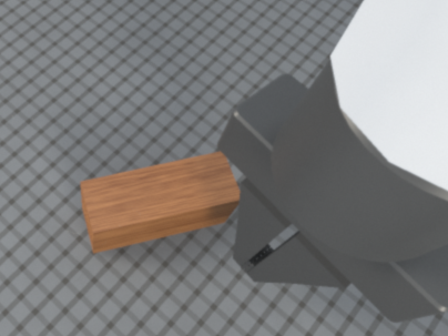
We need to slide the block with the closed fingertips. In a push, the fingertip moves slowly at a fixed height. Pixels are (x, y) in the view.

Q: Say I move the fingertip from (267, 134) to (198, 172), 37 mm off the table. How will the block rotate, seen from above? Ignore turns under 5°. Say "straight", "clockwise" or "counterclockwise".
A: straight
